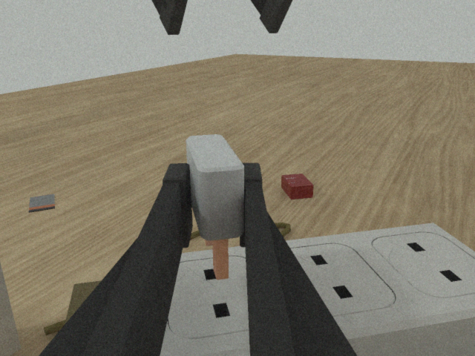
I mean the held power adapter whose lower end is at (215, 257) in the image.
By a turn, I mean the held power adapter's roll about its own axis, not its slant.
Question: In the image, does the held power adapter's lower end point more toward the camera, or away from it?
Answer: away

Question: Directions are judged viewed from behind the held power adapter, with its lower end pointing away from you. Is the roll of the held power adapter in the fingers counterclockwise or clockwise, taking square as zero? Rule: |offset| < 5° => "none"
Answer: counterclockwise
